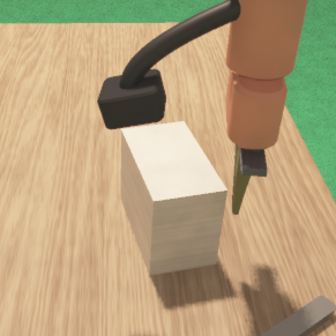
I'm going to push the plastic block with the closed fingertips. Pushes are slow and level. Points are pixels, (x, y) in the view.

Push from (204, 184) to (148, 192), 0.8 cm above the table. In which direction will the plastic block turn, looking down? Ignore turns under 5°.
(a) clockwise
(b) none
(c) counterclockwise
c
